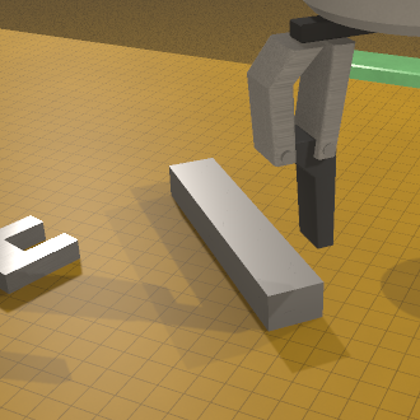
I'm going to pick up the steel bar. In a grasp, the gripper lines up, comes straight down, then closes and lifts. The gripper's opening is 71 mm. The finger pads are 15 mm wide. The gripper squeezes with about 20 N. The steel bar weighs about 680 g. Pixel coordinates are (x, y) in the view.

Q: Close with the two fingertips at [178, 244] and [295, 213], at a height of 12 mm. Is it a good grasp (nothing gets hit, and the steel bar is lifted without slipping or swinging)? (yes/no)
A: yes
